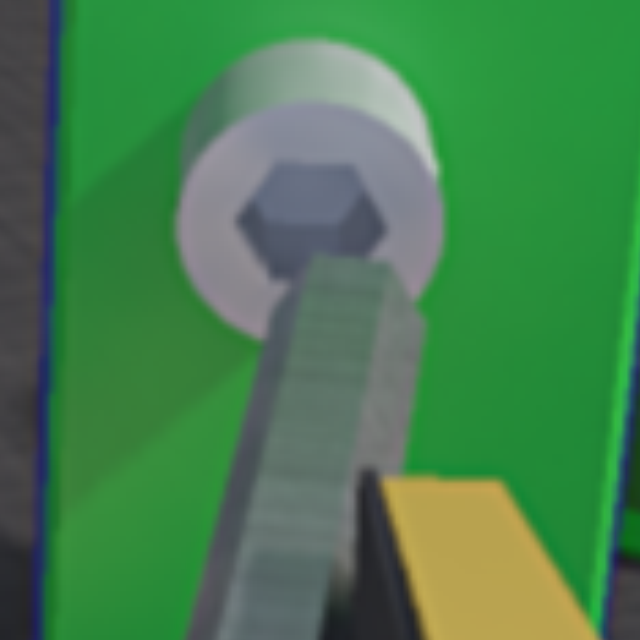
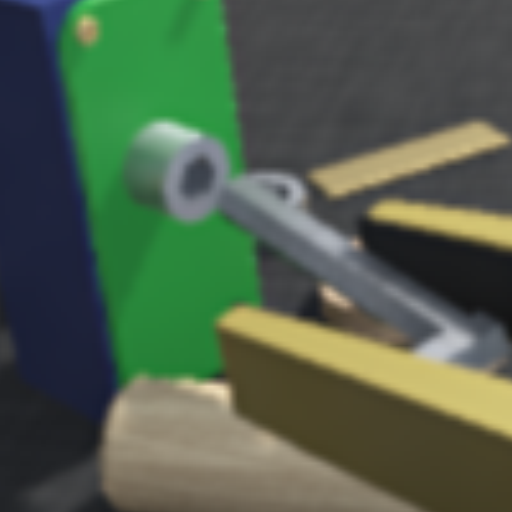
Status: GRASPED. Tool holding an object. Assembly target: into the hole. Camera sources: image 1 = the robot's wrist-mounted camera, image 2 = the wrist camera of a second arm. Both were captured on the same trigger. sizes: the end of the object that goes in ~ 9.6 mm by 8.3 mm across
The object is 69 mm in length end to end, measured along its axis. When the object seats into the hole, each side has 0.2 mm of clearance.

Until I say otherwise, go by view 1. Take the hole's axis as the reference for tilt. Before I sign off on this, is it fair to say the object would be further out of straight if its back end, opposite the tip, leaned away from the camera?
Yes
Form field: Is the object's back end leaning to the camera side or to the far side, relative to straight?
The back end leans 5° to the far side.
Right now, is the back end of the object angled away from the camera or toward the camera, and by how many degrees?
Away from the camera, 5 degrees
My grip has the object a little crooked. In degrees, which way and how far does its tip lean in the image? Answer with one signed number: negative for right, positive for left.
-9°
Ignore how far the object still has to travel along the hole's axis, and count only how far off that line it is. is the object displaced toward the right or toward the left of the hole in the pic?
toward the right
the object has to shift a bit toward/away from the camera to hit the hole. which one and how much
toward, 3.2 mm
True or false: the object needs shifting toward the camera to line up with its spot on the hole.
True
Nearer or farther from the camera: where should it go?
nearer
